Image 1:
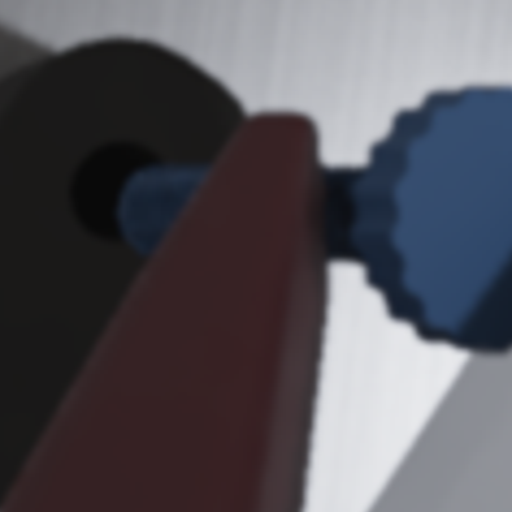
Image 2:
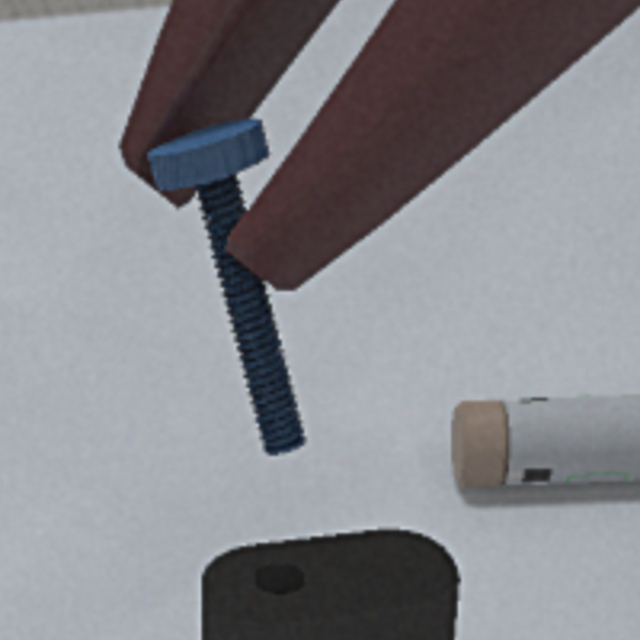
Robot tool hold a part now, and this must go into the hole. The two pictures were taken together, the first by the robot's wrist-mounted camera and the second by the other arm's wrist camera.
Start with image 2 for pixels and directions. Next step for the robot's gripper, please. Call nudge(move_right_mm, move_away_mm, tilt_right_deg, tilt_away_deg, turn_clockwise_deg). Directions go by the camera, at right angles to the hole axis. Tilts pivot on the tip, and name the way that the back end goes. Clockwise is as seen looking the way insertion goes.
nudge(-0.5, -0.9, 16, -14, 0)
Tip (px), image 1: [158, 210]
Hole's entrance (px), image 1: [121, 191]
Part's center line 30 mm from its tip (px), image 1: [410, 215]
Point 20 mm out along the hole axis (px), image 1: [155, 195]
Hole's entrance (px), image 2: [279, 578]
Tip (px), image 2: [285, 447]
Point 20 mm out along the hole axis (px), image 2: [282, 448]
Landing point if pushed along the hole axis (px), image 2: [283, 575]
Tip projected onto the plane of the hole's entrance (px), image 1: [124, 205]
